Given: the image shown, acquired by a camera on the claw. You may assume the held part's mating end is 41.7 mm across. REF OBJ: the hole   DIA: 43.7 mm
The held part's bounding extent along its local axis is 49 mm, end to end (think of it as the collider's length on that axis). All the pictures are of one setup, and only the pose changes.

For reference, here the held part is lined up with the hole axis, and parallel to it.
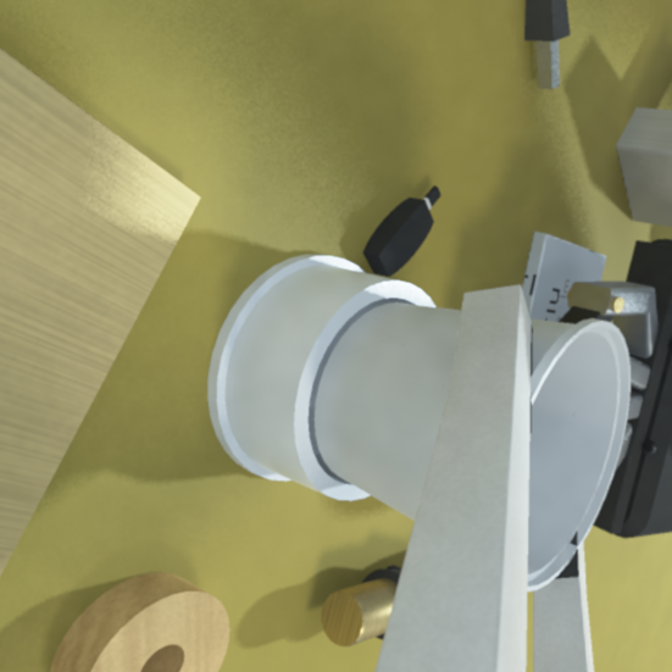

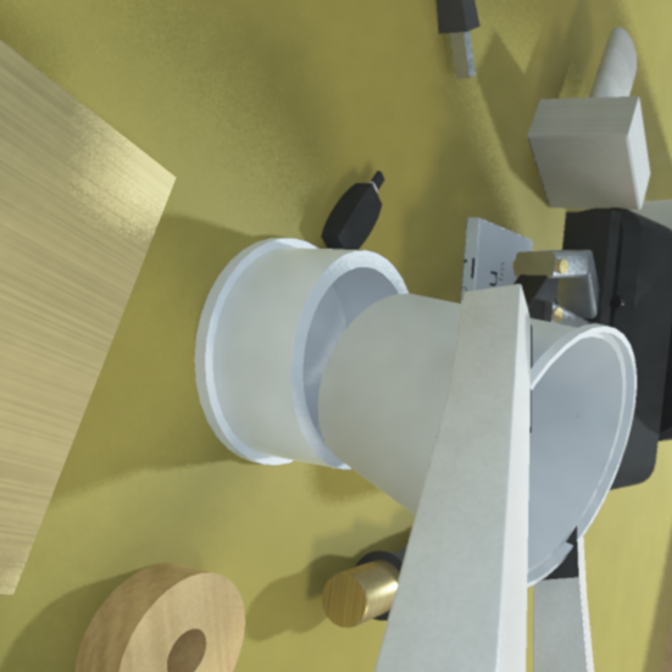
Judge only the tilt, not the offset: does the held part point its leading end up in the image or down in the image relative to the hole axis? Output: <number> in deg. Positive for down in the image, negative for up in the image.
-13

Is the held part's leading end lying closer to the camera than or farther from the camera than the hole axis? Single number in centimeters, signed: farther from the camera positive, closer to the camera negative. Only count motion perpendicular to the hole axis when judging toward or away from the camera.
-0.1

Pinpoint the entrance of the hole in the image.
(362, 360)

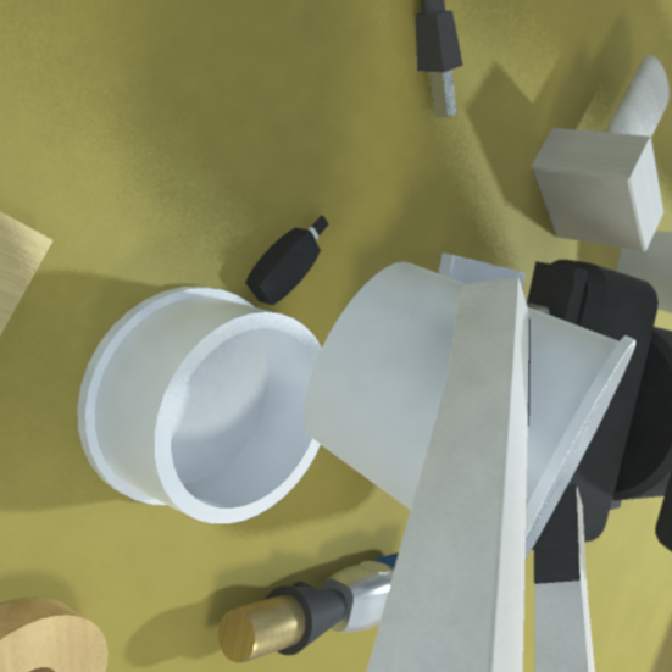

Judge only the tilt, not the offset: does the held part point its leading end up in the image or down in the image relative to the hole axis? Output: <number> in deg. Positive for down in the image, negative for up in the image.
-10

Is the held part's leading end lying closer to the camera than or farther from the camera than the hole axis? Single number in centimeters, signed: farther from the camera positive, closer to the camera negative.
-0.8

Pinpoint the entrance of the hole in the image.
(254, 419)

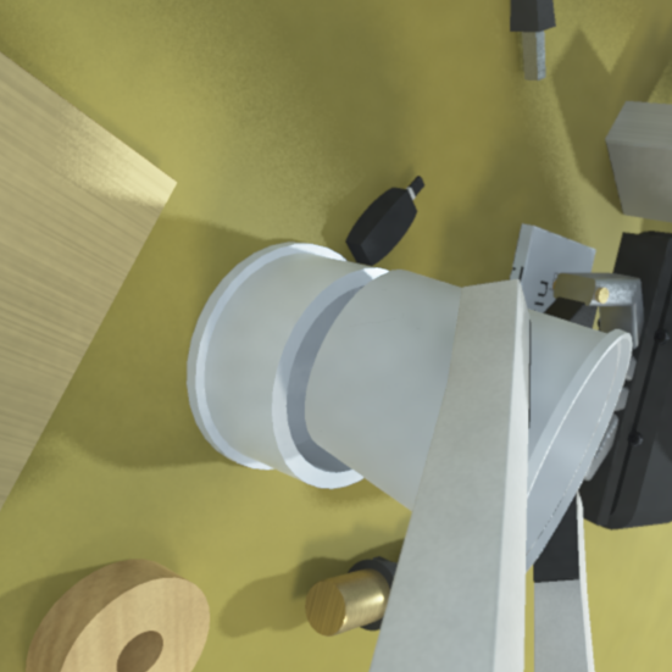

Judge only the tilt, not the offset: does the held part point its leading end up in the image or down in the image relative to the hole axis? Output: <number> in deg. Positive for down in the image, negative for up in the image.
-8

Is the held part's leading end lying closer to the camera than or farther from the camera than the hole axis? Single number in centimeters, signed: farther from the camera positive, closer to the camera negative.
-0.7

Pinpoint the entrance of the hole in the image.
(361, 380)

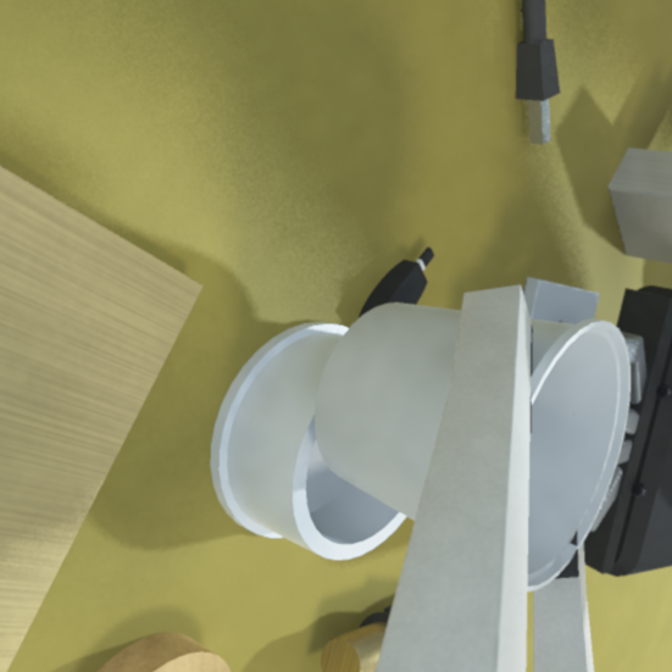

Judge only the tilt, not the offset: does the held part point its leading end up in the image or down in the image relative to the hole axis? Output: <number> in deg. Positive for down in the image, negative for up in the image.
0

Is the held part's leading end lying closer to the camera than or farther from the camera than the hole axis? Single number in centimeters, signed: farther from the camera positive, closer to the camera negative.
-0.9

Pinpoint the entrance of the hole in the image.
(375, 456)

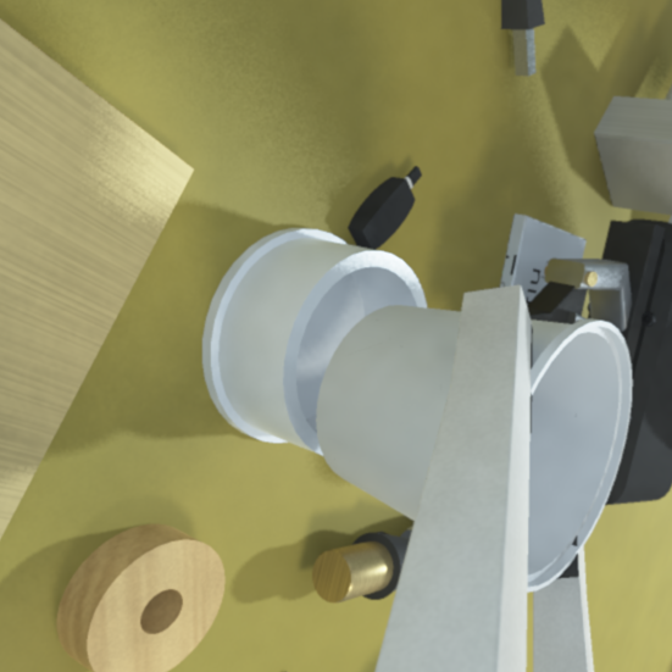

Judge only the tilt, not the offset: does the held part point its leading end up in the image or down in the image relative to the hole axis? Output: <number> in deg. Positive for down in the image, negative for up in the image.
0

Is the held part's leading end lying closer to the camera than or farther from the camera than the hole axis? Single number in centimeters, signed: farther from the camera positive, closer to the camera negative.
-0.4

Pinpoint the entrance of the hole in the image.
(364, 356)

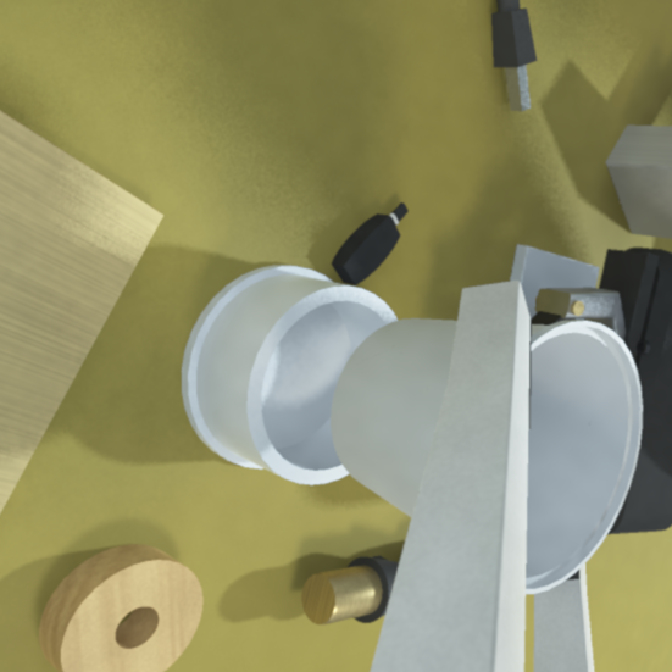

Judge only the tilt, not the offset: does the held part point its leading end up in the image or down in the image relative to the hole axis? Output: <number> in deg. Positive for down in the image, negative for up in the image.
0

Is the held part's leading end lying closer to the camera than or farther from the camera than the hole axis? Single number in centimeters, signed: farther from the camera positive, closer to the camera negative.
0.2

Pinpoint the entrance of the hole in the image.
(336, 386)

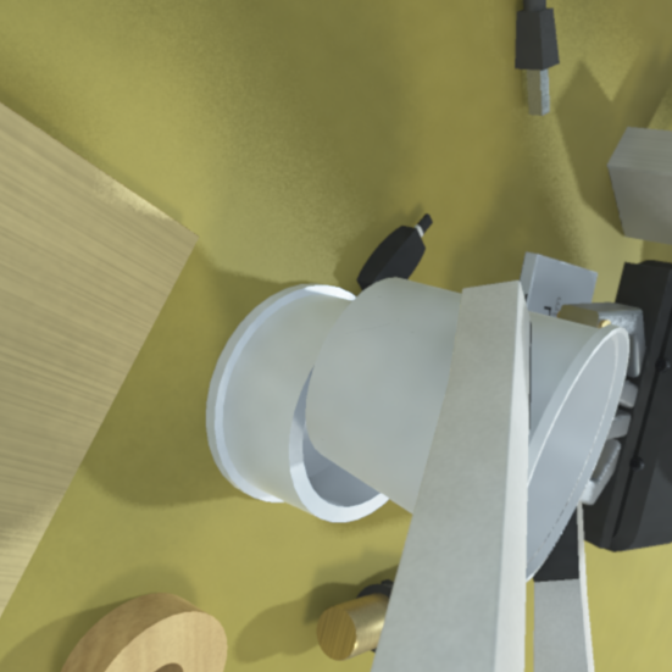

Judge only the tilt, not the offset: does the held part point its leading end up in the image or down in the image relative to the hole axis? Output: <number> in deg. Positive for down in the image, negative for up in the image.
-5

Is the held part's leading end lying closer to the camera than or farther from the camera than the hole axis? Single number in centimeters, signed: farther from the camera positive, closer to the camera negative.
-1.3

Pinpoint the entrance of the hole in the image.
(373, 418)
